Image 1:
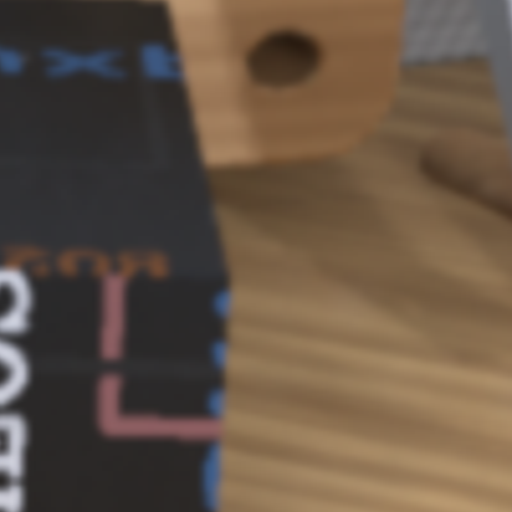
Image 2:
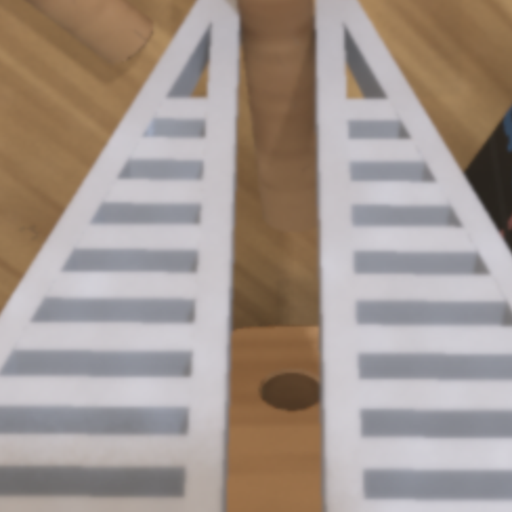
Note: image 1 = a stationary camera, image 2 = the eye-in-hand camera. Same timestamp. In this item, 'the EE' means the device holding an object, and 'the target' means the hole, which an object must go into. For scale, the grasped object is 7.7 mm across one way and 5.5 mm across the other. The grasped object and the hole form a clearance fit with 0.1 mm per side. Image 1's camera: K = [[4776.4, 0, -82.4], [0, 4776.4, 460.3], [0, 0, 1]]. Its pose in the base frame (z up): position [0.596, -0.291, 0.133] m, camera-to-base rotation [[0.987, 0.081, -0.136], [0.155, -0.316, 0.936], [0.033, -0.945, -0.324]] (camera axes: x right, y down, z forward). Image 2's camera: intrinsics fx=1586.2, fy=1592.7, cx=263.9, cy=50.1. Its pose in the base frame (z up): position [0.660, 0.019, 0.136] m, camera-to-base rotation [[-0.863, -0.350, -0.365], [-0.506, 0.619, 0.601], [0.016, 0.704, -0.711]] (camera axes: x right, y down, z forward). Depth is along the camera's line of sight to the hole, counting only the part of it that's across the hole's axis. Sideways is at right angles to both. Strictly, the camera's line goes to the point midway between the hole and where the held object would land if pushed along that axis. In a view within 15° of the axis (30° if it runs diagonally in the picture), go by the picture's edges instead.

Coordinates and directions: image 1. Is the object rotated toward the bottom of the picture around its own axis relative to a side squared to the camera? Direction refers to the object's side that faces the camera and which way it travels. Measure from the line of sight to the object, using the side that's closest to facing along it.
yes

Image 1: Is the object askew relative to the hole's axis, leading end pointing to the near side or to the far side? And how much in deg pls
near side, 4 degrees
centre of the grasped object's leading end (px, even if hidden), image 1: [451, 155]
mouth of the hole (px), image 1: [284, 61]
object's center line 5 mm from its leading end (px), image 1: [480, 169]
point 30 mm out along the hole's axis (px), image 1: [423, 138]
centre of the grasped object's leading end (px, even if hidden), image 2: [296, 216]
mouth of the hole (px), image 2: [291, 389]
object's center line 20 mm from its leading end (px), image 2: [284, 96]
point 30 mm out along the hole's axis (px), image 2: [295, 247]
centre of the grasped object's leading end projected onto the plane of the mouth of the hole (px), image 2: [292, 389]
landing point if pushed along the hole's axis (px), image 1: [284, 62]
